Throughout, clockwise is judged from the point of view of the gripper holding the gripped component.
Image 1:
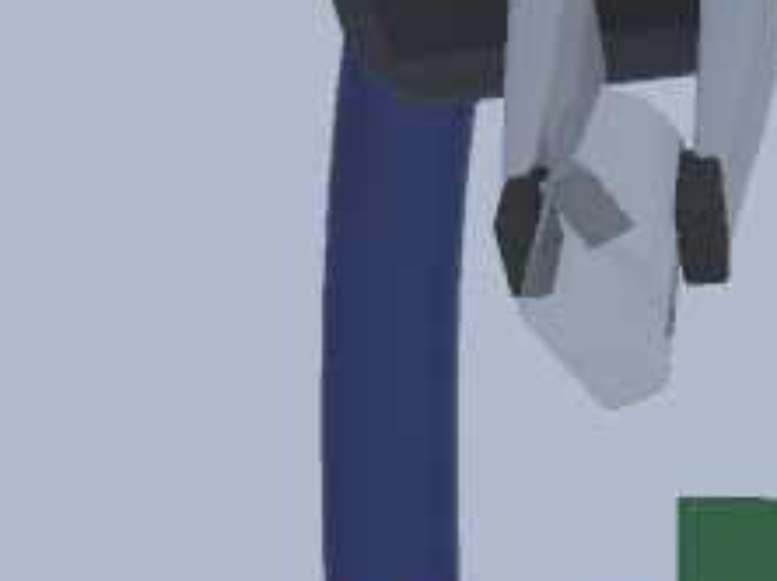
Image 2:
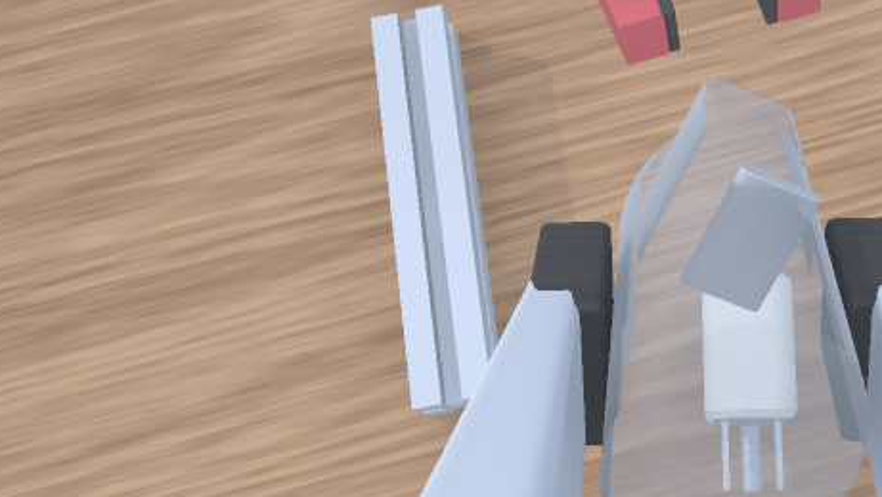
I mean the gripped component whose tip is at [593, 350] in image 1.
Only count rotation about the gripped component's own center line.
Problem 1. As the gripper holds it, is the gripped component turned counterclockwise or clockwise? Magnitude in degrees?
25.7 deg clockwise
